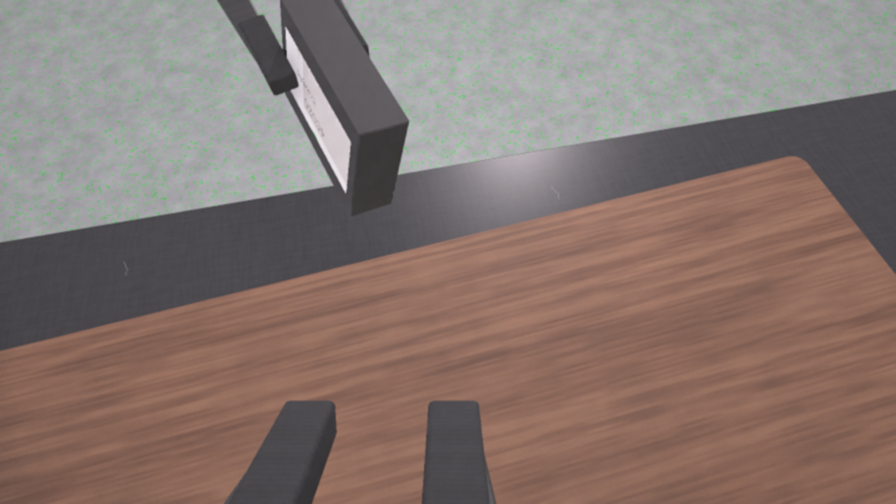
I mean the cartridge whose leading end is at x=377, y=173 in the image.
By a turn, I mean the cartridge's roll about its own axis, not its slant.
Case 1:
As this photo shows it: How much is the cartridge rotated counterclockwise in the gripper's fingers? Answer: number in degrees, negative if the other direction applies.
-12
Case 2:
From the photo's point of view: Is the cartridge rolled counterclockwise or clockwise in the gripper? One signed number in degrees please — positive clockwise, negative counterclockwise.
12
